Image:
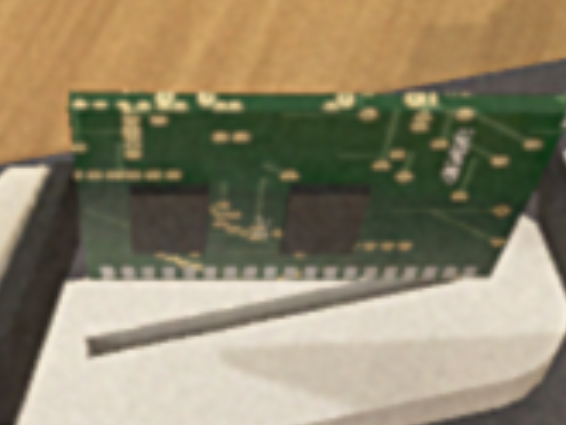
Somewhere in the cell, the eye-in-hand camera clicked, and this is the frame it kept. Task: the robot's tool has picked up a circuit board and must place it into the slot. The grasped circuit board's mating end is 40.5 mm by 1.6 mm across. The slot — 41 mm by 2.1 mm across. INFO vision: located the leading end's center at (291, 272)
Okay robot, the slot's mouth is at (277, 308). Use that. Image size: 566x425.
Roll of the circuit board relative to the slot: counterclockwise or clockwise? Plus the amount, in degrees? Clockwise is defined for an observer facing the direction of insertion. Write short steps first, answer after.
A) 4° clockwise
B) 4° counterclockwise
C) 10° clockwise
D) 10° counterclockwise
Across its leading end, its midline runs from (90, 273) to (487, 272)
Matched to the slot, that would run from (91, 309) to (480, 238)
So it's rolled about 10° clockwise
=> C
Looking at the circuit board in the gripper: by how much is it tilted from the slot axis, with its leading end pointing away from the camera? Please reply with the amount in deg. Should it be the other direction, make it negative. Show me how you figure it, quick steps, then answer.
Leading end at (291, 272)
30 mm back along its center line: (314, 149)
If it were straight, that would be at (292, 153)
The difference has a component of 4.8 px farther from the camera
At about 11.51 px/mm, that's 4.8 / 11.51 = 0.4 mm
Its tail end leans asin(0.4 / 30) = 1° that way, so its leading end points closer to the camera
=> -1
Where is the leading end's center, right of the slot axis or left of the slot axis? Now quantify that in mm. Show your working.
Leading end at (291, 272), slot at (277, 308)
Gap along the axis ≈ 12.1 mm
Pushed straight in, it lands at (290, 310)
Its miss has a component of 13.5 px right
Scale that way ≈ 9.28 px/mm
Offset = 13.5 / 9.28 = 1.5 mm
=> right, 1.5 mm
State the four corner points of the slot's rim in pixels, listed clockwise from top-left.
(85, 337), (458, 260), (463, 279), (87, 358)
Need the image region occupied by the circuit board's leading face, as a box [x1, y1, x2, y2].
[90, 264, 488, 281]
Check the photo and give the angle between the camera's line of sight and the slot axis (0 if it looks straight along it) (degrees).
17°
